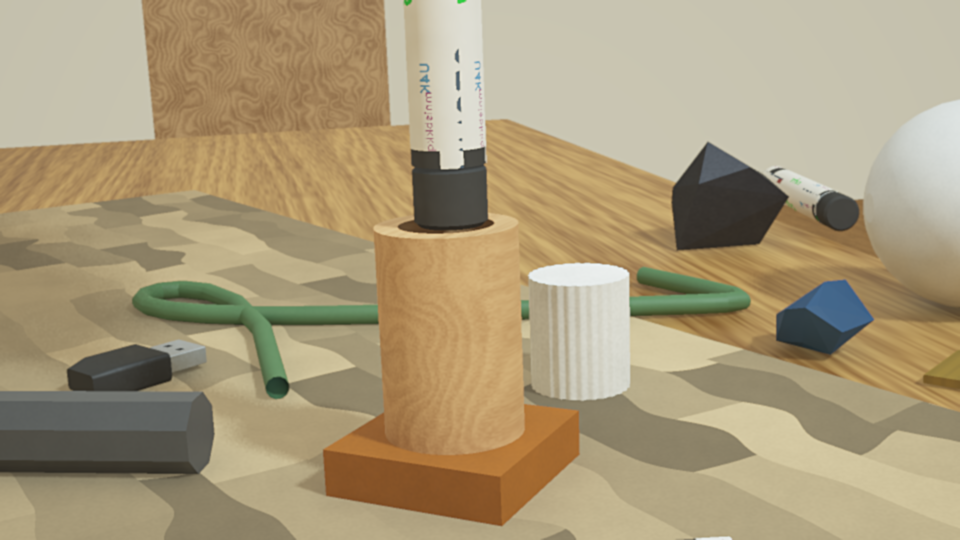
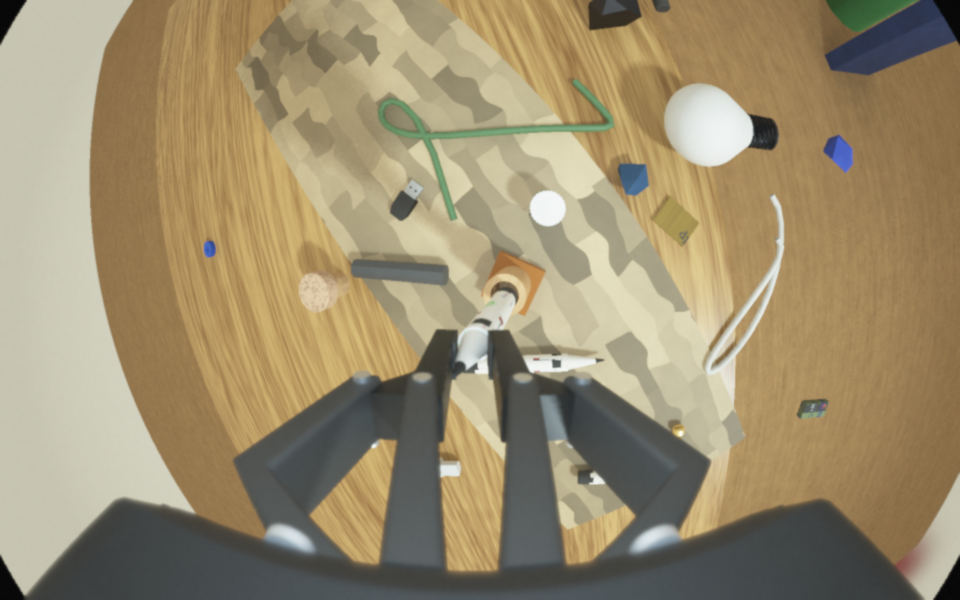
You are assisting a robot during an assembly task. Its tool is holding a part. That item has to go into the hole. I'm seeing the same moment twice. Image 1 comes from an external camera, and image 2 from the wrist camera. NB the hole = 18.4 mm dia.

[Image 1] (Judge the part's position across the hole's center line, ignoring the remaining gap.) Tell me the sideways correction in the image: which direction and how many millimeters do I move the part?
Left, 1.0 mm

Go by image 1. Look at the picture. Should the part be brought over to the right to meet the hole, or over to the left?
left

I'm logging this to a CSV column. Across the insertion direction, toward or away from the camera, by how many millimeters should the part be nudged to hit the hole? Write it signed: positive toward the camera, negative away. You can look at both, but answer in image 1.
-1.2
